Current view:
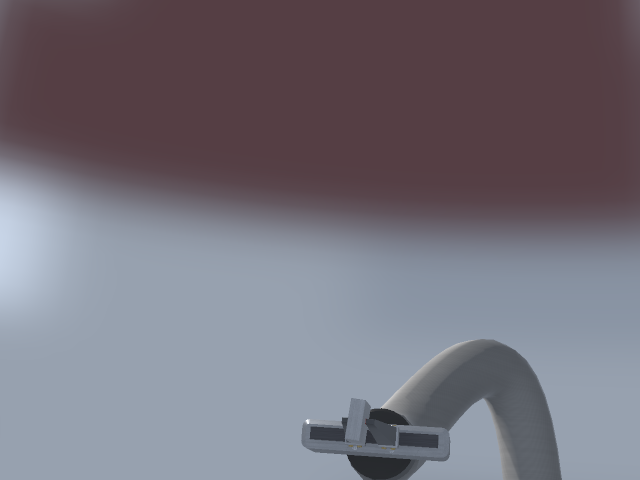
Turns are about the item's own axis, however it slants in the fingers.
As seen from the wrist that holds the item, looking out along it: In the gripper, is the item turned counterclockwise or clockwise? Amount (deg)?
6° counterclockwise
